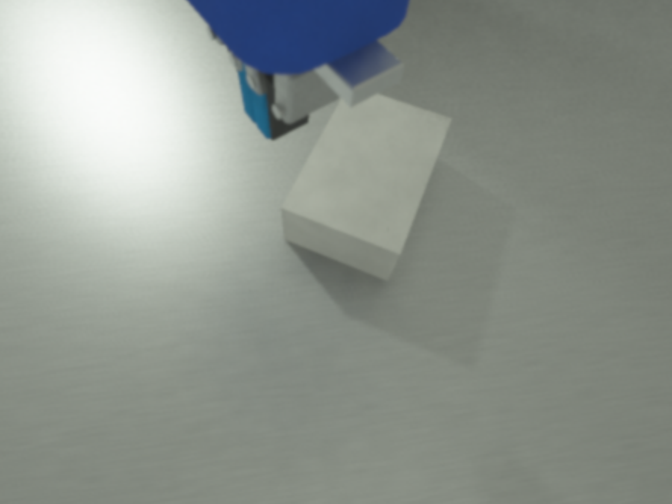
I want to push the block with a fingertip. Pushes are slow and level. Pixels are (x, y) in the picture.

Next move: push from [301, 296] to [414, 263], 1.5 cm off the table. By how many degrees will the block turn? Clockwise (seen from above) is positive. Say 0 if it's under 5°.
-30
